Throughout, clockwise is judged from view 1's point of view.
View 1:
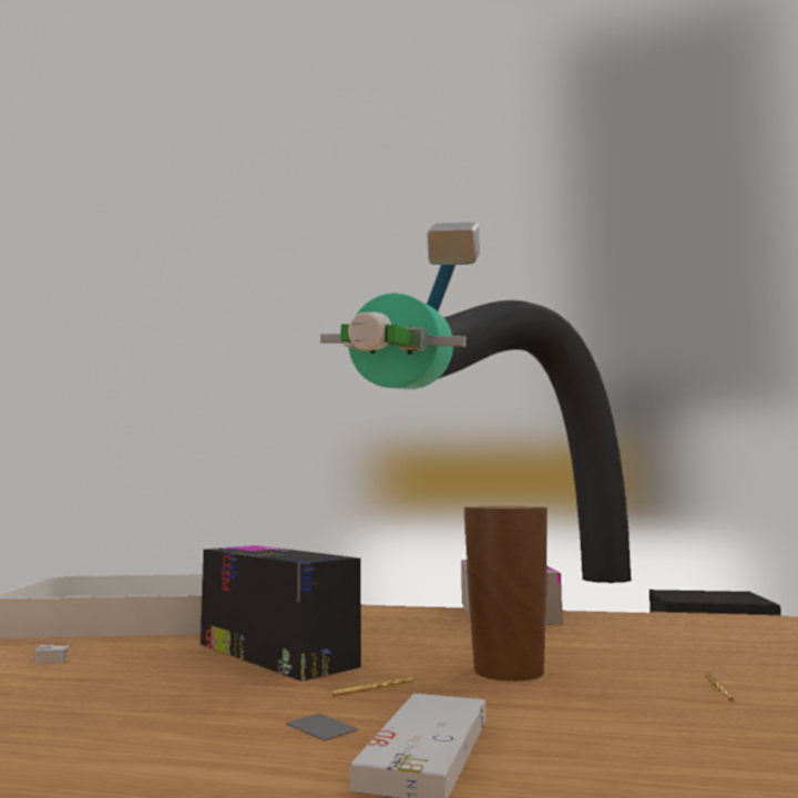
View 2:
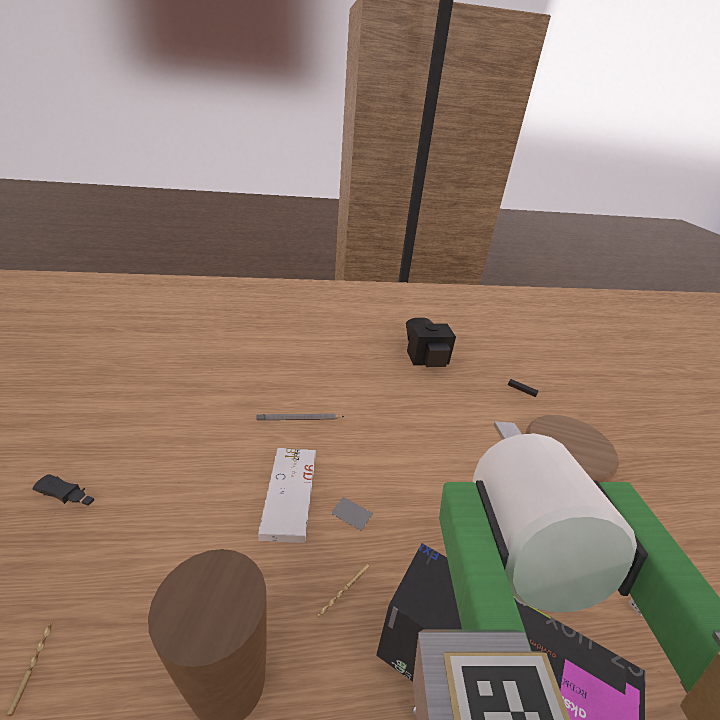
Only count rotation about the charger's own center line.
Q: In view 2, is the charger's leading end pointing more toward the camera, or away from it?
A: Away
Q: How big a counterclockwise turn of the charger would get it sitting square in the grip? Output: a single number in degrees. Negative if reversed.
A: -5
